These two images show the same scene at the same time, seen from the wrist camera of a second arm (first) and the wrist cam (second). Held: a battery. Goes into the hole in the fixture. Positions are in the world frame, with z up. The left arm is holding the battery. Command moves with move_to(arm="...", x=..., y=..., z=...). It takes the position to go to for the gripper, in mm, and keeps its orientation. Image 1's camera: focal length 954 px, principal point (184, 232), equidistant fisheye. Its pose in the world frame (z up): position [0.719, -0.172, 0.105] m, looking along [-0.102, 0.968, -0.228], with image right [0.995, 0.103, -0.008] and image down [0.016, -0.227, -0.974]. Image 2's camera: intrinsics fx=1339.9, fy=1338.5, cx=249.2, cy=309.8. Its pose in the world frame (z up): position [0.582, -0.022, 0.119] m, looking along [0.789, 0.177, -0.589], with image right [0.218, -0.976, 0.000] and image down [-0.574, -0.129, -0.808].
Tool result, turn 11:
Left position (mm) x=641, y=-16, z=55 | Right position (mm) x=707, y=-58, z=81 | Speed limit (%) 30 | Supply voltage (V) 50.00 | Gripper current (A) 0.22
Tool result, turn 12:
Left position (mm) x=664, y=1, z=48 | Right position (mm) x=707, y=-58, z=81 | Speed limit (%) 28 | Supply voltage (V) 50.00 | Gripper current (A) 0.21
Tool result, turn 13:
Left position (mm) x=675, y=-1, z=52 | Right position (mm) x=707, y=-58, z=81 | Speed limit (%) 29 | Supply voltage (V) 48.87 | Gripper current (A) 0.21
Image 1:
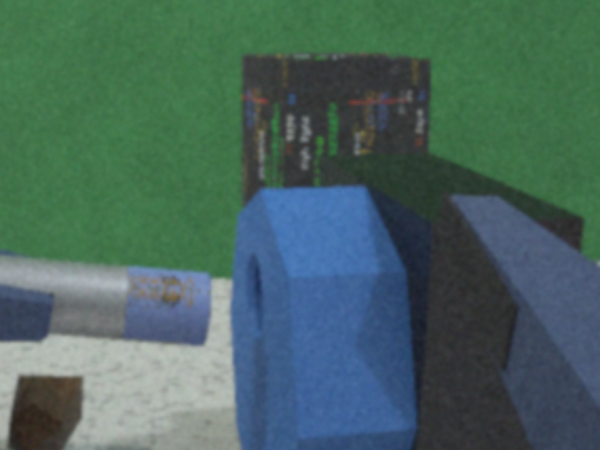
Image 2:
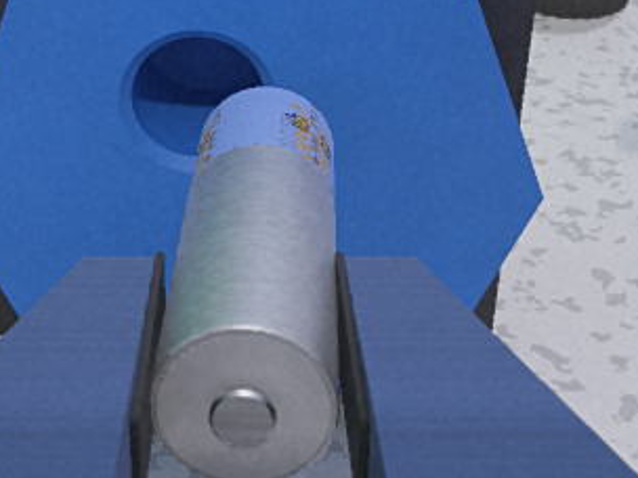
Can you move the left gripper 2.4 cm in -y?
move_to(arm="left", x=675, y=-25, z=52)
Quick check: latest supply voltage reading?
48.87 V
